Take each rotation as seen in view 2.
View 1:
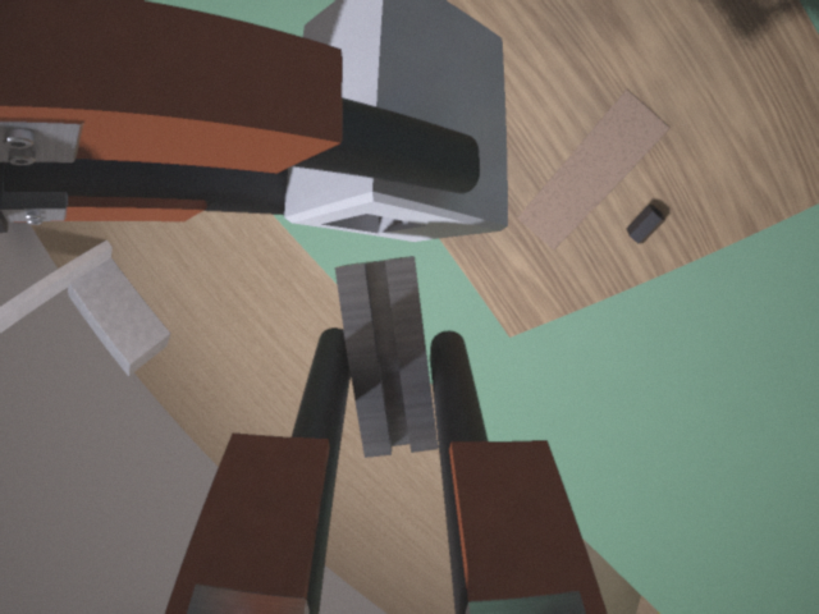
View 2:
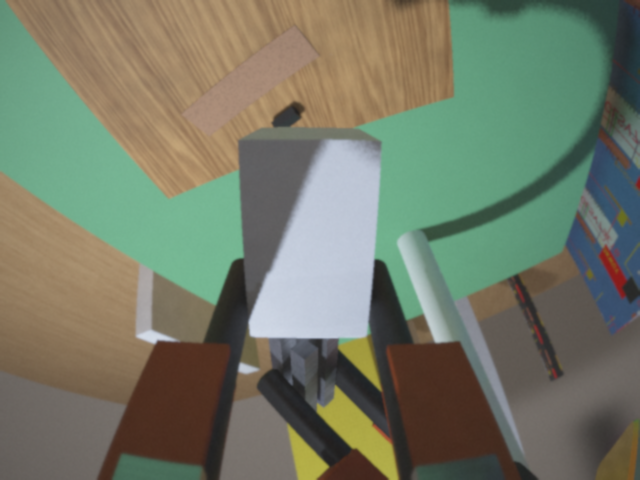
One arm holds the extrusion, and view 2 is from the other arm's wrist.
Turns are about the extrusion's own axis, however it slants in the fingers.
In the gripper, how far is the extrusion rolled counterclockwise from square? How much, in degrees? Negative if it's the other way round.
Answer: -1.1
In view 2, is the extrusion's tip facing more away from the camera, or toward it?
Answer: toward
